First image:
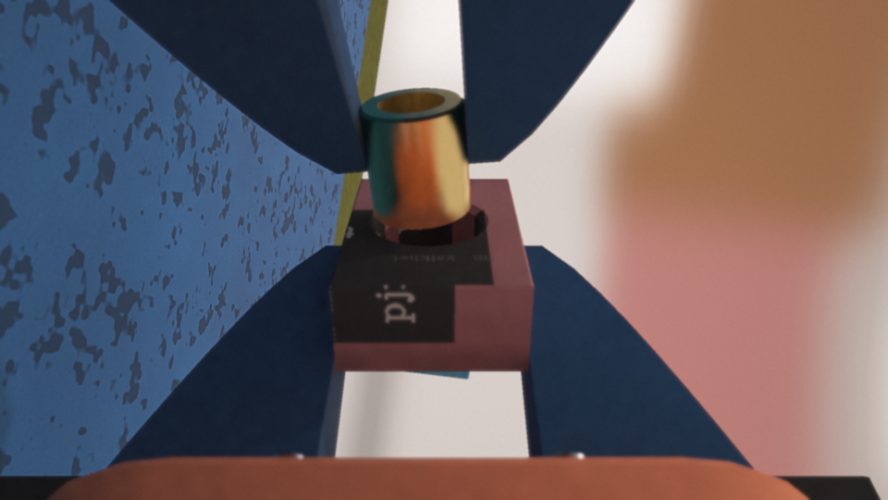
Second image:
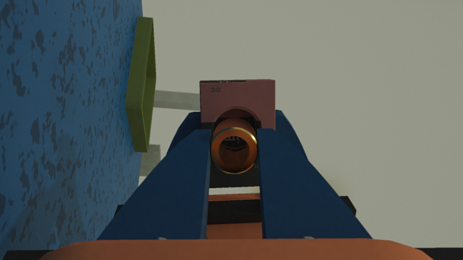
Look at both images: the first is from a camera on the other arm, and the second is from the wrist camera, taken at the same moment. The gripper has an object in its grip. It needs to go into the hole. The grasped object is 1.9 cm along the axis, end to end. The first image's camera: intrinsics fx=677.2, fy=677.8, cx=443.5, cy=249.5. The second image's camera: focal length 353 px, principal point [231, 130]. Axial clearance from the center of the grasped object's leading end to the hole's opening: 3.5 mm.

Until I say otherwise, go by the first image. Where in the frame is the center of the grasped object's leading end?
[422, 206]
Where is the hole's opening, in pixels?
[429, 219]
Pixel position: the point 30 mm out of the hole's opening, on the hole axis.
[427, 52]
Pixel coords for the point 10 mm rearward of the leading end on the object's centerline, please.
[416, 153]
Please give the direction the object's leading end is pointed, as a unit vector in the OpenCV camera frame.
[0.08, 0.87, 0.49]
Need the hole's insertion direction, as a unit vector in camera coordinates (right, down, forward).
[0.00, 0.89, 0.45]
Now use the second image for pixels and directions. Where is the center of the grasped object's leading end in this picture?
[234, 138]
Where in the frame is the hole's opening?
[236, 132]
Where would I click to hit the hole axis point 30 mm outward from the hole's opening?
[243, 147]
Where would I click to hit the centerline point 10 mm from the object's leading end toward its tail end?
[234, 144]
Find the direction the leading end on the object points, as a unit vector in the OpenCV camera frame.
[0.02, -0.21, 0.98]
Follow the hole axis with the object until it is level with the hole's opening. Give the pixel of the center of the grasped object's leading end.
[233, 136]
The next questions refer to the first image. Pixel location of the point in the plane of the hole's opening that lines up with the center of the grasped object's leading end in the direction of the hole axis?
[422, 224]
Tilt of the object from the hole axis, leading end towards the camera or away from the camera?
Away
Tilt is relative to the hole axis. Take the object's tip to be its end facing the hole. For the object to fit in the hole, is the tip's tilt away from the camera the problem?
Yes
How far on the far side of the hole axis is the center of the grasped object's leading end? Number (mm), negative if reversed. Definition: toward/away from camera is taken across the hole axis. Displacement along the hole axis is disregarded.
-2.1
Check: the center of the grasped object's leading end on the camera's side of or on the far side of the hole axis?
Camera's side
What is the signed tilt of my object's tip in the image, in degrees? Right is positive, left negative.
5°
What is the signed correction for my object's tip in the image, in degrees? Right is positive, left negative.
-5°
